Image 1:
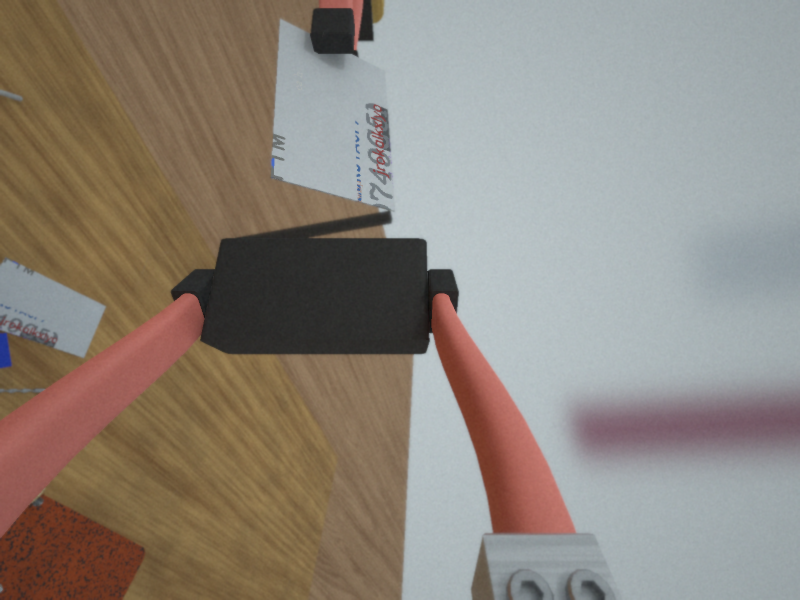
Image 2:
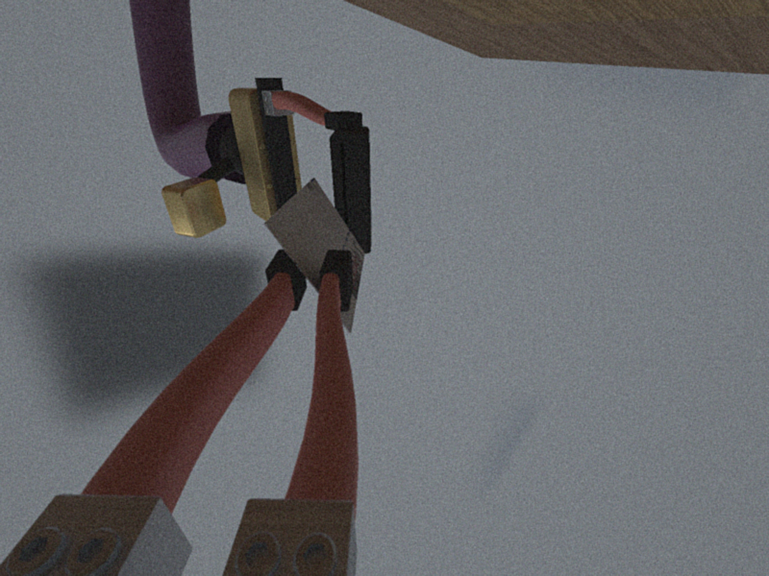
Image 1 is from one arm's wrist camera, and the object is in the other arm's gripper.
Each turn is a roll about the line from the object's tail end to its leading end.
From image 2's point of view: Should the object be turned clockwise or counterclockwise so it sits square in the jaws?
Clockwise
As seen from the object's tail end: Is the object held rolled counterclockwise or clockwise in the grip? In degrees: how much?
Counterclockwise, 31°
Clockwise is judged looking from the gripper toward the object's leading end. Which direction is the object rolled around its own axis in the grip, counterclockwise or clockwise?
Counterclockwise
